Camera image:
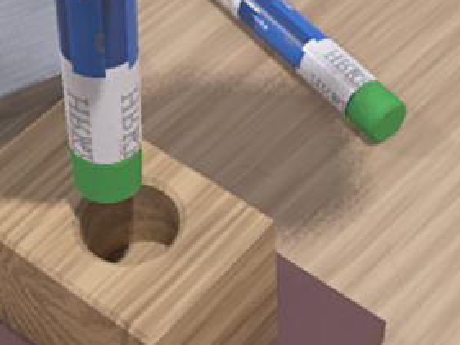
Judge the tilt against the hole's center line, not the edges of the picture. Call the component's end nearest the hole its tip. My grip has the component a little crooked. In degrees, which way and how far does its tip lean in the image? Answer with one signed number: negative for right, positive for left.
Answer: 6°
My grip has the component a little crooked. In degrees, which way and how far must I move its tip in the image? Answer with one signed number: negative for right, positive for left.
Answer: -6°
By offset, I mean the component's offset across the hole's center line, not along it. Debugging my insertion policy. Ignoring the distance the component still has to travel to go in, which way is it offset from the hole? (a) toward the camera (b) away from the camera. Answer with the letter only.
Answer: b
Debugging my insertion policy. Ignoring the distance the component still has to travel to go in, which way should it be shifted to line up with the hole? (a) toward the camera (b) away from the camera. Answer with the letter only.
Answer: a
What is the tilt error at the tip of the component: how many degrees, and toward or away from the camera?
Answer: 3° toward the camera
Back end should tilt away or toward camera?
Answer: toward
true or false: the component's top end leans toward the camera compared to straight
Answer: false
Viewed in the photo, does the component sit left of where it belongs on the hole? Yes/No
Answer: Yes
